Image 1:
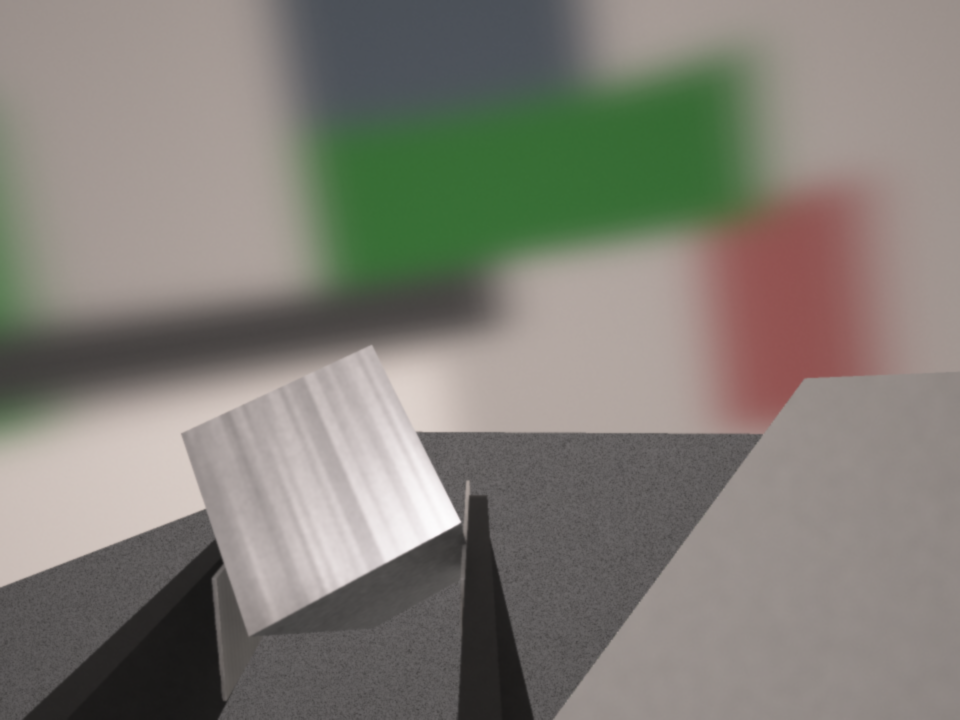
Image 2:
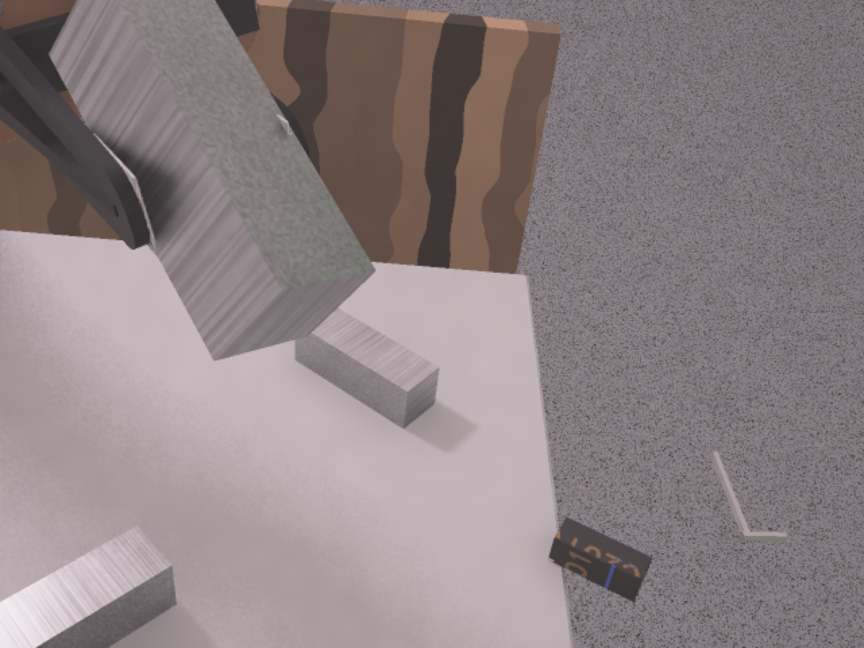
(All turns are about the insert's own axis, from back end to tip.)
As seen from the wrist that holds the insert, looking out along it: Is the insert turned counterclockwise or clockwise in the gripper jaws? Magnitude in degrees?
counterclockwise, 28 degrees

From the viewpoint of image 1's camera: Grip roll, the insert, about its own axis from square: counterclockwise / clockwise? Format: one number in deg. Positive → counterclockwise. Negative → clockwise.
+28
